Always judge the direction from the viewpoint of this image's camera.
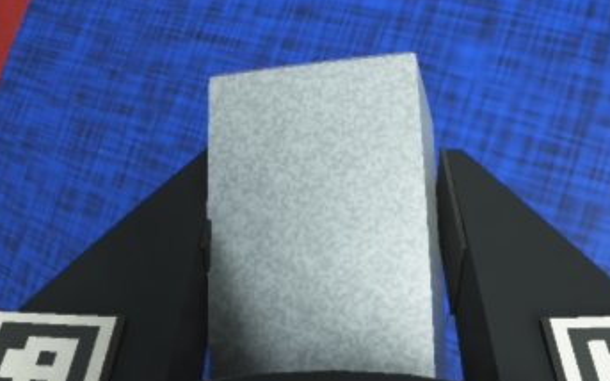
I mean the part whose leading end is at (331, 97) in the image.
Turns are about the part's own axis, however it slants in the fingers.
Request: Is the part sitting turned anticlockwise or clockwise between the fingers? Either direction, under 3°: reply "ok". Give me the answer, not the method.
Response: anticlockwise
